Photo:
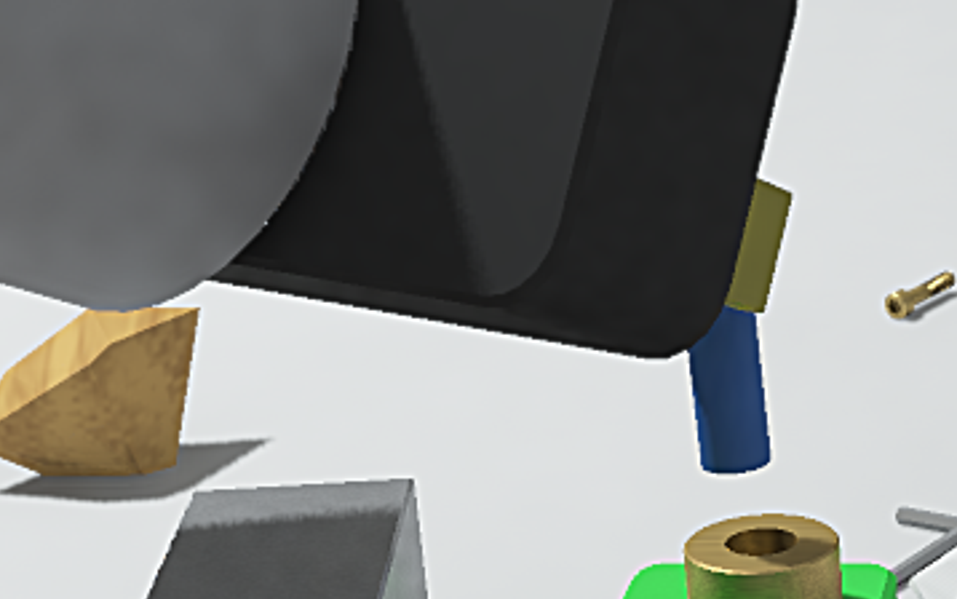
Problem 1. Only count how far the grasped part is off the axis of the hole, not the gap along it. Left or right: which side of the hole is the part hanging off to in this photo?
left
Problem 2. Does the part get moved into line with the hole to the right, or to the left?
right
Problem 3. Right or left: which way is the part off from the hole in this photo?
It's off to the left.
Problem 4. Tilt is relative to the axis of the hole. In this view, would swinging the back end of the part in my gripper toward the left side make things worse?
Yes
